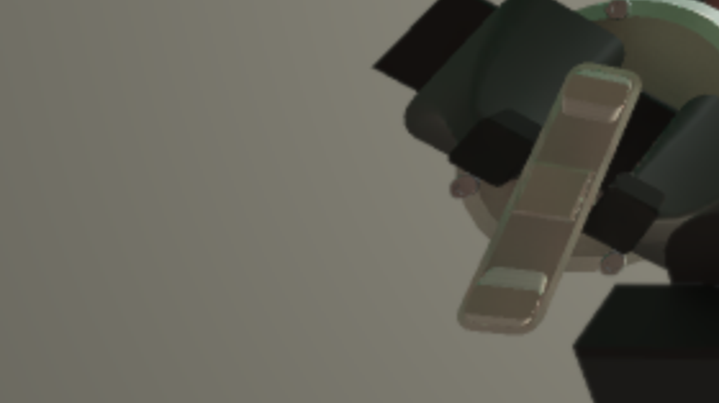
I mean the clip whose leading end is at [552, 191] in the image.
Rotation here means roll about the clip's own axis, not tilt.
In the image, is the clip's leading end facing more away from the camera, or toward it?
toward
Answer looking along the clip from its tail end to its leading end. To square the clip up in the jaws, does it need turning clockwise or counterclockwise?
counterclockwise
